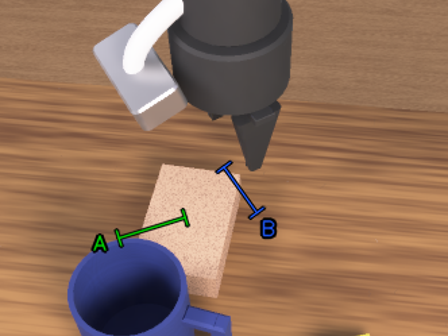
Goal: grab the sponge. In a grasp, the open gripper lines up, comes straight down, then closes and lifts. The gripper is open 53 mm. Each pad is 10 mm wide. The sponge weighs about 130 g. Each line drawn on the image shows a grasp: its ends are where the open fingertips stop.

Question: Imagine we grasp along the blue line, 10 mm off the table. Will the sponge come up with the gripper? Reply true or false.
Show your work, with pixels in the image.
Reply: Open fingertips: [223, 167] and [256, 212]
Way in: clear.
The fingers overlap it by 17 mm from their tips.
They meet a corner or a slope.
That's too steep for friction to hold.
Answer: false
